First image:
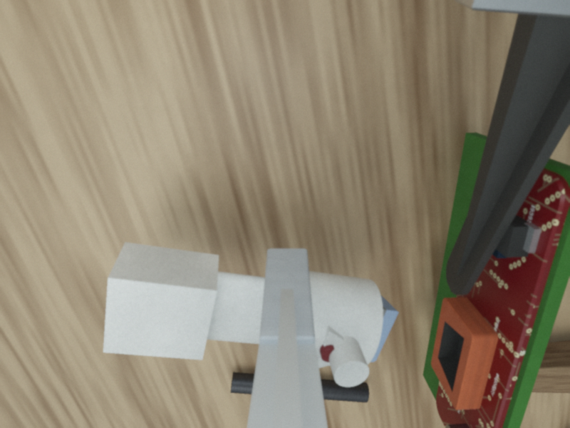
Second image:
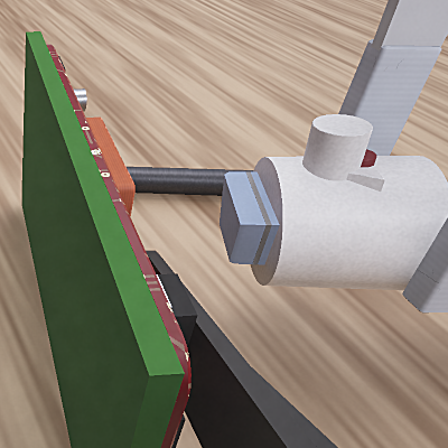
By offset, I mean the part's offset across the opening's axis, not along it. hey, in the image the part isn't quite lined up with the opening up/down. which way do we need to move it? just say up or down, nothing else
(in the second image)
up

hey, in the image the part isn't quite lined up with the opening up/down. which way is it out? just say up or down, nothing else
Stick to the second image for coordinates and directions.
down

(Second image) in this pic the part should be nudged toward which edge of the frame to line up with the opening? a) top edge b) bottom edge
a

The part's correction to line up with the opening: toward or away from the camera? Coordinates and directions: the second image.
Away

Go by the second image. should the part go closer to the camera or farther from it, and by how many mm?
farther from the camera, 6.9 mm

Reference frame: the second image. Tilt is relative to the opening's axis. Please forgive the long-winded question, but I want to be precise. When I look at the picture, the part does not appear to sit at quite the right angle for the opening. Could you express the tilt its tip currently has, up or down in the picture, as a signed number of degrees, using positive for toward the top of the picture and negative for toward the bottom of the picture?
+3.8°

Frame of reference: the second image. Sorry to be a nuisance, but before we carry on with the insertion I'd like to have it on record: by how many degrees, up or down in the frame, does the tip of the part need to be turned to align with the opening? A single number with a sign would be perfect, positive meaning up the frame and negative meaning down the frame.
-3.8°

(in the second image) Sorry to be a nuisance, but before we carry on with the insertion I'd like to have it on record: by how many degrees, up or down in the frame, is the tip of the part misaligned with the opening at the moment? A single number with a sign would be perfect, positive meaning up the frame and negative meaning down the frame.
+3.8°

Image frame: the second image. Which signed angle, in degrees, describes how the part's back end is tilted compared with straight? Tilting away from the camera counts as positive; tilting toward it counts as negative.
-14.1°
